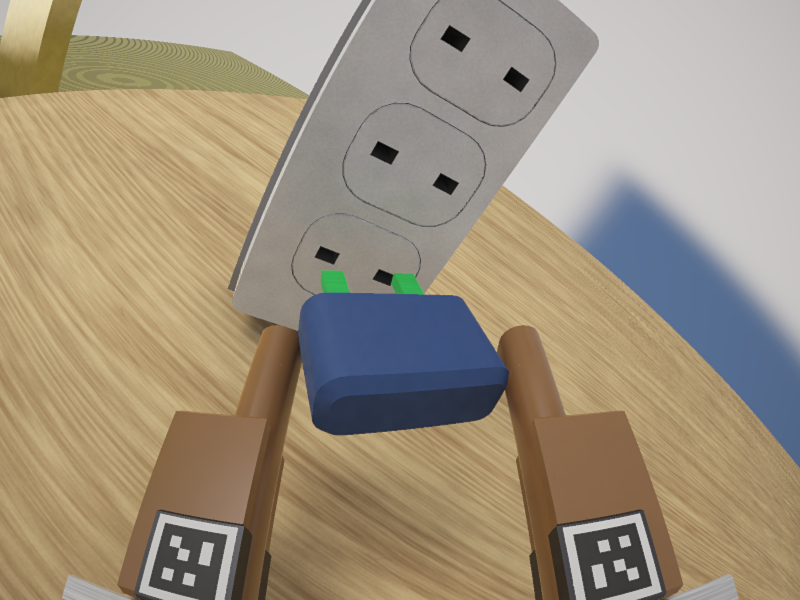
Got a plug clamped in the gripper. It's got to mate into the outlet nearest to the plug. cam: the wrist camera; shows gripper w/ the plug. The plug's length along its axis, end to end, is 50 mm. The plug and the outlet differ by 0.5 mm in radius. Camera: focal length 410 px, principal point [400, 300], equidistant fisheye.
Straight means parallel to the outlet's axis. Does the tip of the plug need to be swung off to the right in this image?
Yes.
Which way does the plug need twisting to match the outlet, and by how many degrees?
Clockwise, 16°
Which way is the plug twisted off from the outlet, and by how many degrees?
Counterclockwise, 16°
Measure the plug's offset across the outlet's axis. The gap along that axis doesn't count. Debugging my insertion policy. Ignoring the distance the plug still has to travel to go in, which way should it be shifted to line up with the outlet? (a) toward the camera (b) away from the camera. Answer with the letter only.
b
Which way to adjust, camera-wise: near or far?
Far.
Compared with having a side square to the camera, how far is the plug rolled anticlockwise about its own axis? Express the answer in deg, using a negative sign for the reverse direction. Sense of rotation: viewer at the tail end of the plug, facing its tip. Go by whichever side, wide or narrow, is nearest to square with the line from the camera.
-29
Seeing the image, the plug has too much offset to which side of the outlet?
The right
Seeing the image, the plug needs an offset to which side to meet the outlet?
The left
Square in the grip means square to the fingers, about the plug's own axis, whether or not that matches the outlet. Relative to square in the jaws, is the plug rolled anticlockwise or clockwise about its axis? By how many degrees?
Clockwise, 14°
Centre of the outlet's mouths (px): [356, 266]
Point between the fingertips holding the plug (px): [400, 342]
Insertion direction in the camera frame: [-0.14, -0.62, 0.77]
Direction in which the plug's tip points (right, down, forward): [-0.28, -0.61, 0.74]
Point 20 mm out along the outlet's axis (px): [360, 303]
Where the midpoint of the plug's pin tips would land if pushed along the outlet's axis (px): [363, 248]
